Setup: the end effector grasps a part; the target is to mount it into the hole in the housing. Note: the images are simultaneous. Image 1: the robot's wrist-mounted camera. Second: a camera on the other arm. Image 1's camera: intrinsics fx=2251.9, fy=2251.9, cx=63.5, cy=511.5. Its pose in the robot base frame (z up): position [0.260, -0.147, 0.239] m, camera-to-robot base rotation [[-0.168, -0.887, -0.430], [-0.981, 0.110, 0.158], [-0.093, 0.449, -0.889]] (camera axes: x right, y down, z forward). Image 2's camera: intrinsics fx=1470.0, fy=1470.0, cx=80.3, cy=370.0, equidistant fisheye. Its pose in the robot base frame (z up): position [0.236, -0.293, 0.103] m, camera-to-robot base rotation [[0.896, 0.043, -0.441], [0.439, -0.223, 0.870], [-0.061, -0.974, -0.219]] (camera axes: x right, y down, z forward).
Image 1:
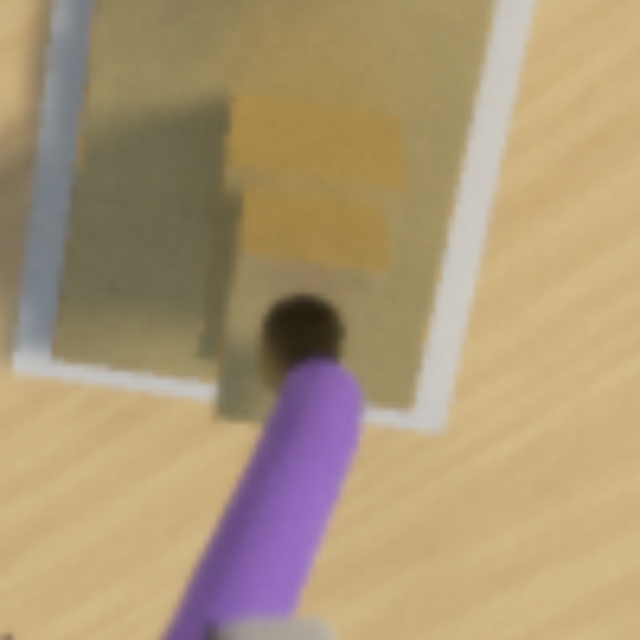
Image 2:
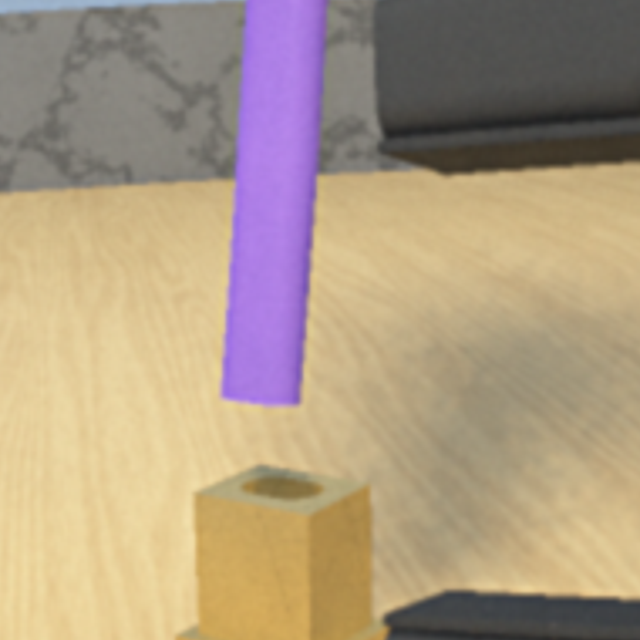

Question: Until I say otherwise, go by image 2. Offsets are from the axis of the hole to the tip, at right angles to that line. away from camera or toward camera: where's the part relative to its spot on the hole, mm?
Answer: toward camera, 0.9 mm
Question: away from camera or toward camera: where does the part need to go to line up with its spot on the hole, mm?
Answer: away from camera, 0.9 mm
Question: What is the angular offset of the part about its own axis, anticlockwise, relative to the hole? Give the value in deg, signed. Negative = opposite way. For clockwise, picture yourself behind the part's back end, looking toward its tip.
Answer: 8.8
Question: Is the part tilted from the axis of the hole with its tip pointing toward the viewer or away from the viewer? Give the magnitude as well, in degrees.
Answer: 7.7° toward
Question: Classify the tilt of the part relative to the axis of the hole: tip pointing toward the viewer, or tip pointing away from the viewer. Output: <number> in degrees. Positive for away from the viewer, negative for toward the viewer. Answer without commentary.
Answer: -7.7
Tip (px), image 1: [321, 413]
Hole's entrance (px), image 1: [299, 347]
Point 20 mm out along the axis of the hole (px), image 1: [300, 441]
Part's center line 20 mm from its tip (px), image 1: [280, 509]
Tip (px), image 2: [260, 400]
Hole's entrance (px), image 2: [282, 488]
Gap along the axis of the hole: 10.8 mm
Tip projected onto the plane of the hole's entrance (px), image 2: [262, 491]
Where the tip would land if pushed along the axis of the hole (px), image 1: [320, 364]
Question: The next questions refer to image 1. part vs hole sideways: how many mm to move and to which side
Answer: 1.8 mm, left
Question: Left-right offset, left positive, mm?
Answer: -1.8 mm
